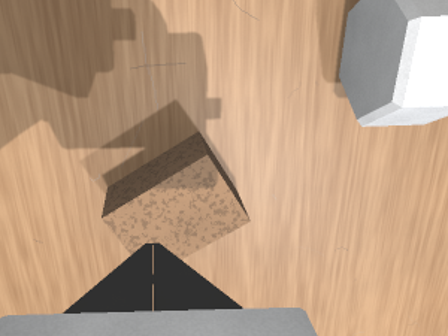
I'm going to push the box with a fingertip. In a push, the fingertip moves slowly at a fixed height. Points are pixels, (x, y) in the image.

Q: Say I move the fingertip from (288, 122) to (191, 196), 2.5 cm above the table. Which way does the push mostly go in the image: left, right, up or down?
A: left

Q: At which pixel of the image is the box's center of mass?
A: (174, 203)

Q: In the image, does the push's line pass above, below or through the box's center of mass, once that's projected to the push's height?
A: Through it

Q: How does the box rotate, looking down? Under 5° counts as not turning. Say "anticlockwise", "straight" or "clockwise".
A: straight
